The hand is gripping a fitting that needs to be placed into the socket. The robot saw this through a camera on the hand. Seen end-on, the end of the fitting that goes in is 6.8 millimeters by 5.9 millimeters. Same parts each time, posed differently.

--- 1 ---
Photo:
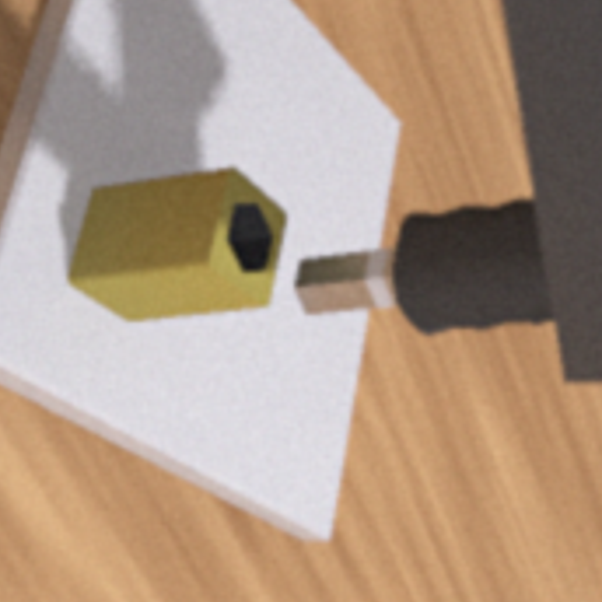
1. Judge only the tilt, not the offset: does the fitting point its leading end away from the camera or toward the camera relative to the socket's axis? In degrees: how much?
0°

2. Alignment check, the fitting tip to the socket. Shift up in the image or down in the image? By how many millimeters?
5.6 mm up
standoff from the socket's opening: 0.3 mm

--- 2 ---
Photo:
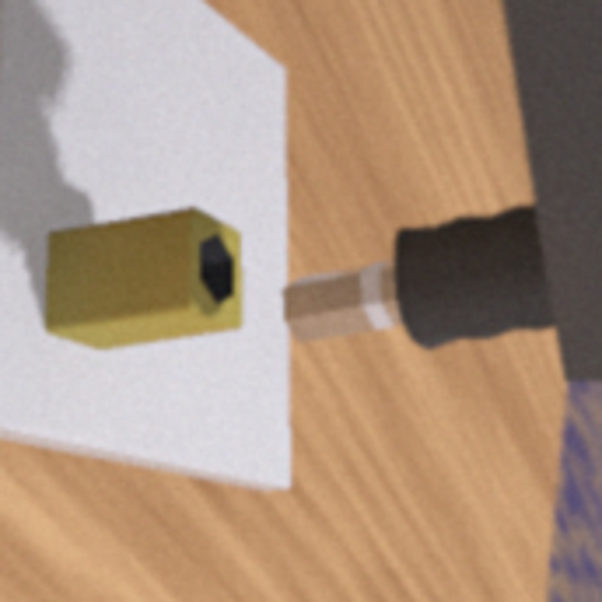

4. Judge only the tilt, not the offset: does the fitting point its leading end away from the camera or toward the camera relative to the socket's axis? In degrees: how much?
0°

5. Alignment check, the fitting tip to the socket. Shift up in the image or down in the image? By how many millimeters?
5.5 mm up
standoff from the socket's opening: 8.9 mm

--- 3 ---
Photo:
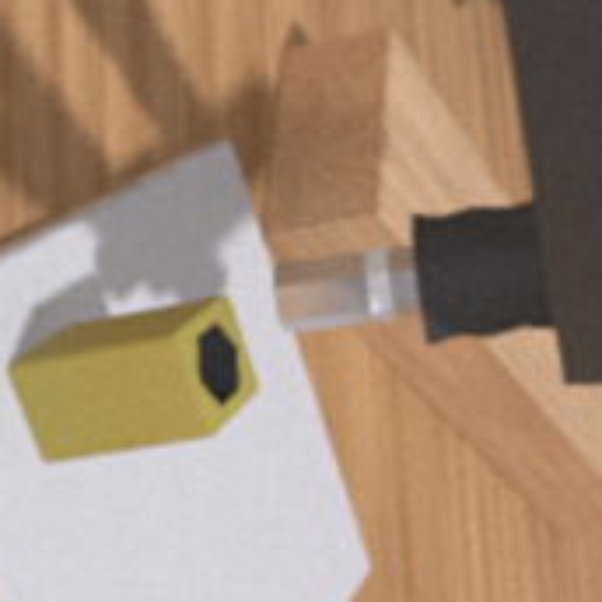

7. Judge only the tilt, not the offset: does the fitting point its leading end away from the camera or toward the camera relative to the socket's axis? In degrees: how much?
18° toward

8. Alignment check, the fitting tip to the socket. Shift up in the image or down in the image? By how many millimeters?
4.9 mm down
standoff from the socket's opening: 4.3 mm

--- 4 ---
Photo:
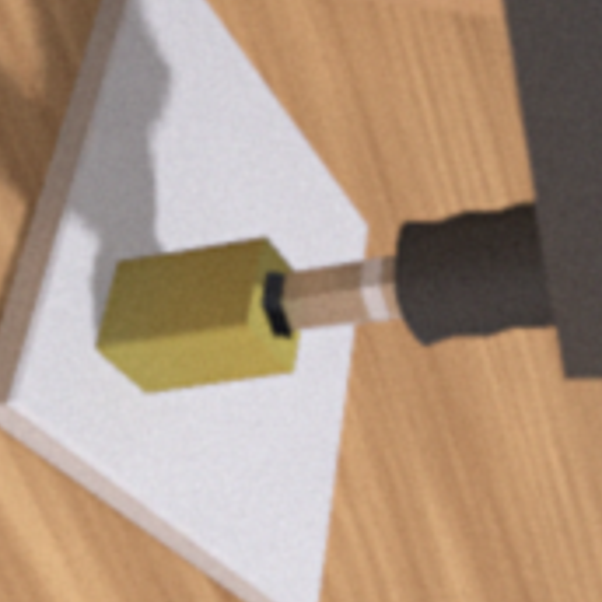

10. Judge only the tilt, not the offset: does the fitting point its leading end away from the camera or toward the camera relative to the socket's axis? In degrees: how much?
0°

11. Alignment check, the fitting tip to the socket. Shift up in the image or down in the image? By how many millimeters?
0.0 mm
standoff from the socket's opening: 1.9 mm
